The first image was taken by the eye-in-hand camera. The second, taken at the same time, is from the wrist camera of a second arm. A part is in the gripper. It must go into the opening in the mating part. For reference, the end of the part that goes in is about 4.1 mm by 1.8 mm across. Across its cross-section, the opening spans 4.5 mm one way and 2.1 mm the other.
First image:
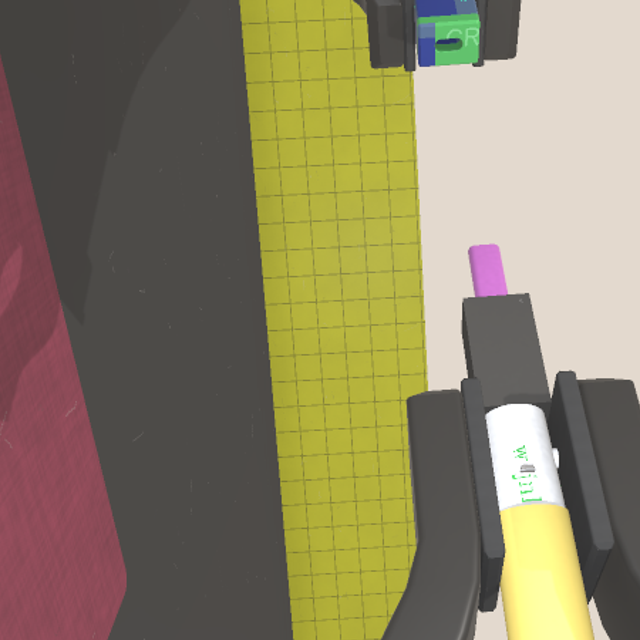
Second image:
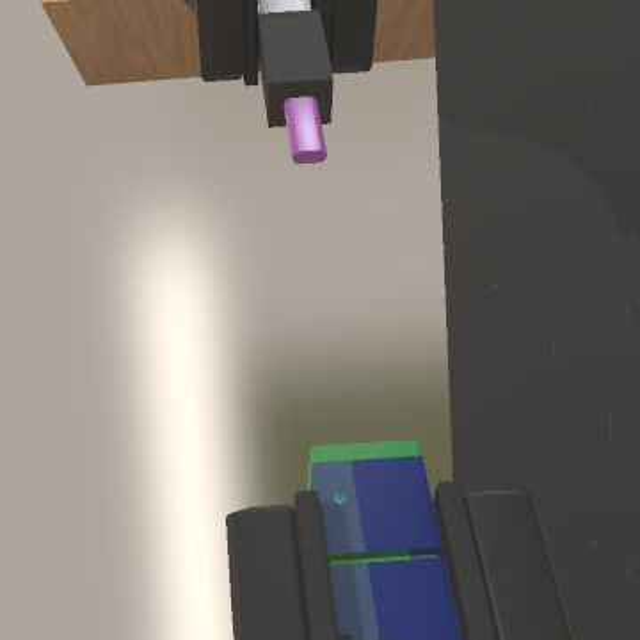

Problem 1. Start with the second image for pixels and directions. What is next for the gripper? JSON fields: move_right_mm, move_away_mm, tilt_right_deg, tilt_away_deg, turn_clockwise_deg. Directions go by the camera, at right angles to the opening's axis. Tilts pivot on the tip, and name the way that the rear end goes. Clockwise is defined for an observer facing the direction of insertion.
{"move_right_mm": 0.0, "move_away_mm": 0.0, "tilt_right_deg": 0, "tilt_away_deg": 0, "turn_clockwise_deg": 0}
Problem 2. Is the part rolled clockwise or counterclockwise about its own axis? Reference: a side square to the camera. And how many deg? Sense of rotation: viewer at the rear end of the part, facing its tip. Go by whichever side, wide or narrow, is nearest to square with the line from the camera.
10° counterclockwise
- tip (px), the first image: [483, 249]
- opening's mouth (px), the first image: [448, 45]
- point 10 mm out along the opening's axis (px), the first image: [455, 82]
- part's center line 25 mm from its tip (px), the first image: [511, 408]
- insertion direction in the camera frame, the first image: [-0.06, -0.83, 0.56]
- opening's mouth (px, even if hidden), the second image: [361, 466]
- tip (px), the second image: [309, 157]
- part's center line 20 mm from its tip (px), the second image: [293, 62]
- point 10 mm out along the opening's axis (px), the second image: [347, 385]
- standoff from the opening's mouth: 46.1 mm
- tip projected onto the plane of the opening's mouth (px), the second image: [361, 466]
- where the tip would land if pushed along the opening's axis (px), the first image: [448, 45]
